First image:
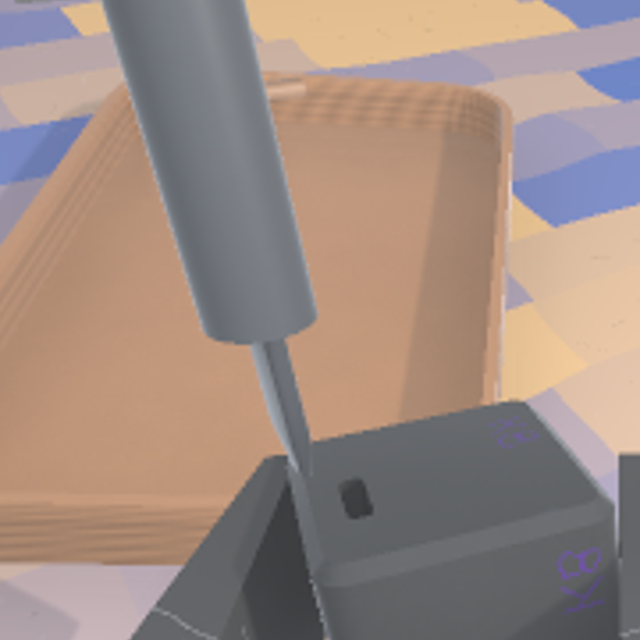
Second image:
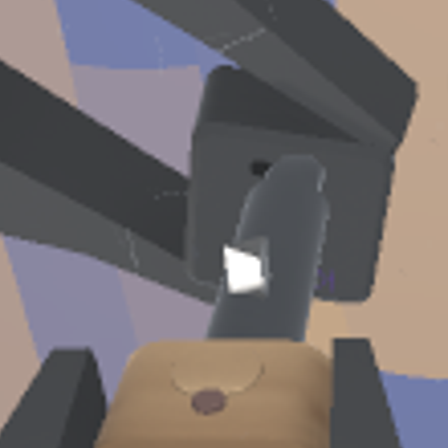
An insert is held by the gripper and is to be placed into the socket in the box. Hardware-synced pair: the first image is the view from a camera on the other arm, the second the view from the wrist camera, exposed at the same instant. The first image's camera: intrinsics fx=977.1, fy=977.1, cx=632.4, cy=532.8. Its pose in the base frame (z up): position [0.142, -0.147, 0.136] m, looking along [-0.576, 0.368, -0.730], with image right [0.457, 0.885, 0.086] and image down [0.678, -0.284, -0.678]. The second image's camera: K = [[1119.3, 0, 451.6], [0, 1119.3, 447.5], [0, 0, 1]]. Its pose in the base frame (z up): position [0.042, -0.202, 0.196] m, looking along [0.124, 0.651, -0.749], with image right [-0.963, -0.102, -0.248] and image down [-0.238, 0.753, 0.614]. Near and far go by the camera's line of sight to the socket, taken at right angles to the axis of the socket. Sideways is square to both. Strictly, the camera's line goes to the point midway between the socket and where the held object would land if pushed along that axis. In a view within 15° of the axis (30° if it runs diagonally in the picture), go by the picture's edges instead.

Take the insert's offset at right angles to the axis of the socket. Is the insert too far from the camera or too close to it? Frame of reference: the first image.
Too far from the camera, by 2.1 mm.
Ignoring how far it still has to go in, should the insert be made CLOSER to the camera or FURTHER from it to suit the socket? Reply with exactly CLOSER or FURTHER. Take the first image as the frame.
CLOSER
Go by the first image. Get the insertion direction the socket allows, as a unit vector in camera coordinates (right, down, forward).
[0.06, 0.86, 0.51]
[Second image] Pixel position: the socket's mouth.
(279, 171)
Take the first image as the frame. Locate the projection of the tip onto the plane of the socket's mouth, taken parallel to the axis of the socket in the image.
(308, 496)
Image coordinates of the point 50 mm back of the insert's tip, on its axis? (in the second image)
(234, 426)
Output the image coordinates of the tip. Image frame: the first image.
(301, 469)
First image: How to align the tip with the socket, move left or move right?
right
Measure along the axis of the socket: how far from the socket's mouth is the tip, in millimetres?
2.3 mm
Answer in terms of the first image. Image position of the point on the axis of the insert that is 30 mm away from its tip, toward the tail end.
(184, 40)
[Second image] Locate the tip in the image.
(299, 157)
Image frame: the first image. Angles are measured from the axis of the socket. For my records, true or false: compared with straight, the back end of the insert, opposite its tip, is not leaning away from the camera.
True
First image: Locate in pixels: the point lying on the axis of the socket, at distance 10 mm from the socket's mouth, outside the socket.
(326, 377)
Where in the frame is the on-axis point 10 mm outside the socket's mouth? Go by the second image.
(275, 213)
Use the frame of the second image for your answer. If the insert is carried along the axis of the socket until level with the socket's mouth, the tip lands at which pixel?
(300, 148)
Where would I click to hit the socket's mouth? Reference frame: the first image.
(355, 498)
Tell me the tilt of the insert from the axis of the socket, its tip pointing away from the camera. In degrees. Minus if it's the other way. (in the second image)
0
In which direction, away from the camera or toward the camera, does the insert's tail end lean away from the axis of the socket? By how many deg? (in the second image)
0°
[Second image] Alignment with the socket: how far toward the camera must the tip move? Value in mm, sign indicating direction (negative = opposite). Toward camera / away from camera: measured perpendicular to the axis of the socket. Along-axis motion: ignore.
-3.3
